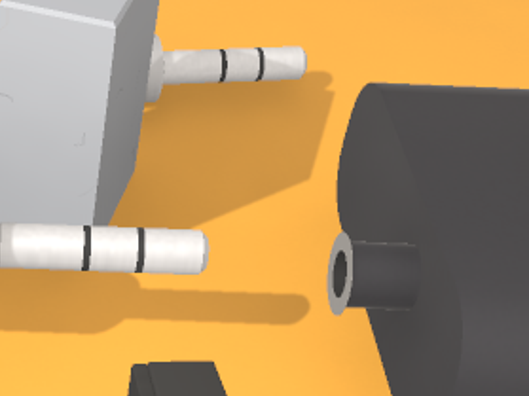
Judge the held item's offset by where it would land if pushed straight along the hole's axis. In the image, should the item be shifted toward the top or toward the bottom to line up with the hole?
Toward the bottom
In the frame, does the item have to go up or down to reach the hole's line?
It has to go down in the frame.
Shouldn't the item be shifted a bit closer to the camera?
No
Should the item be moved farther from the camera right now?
Yes
